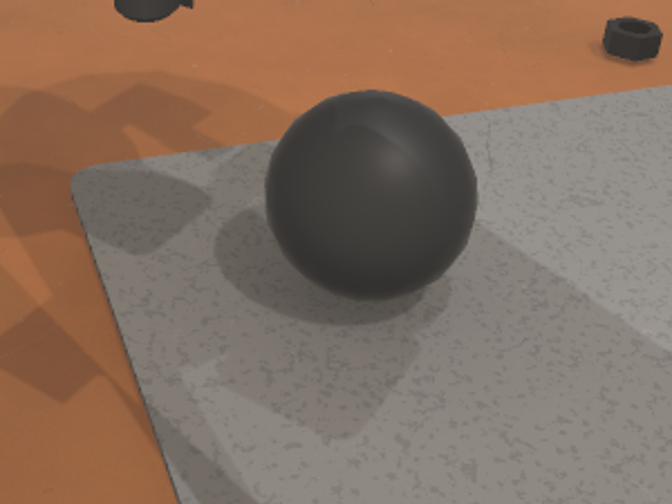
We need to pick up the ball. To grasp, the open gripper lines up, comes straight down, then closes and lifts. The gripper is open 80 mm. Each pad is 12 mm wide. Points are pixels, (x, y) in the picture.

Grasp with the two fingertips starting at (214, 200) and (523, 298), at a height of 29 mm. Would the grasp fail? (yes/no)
yes
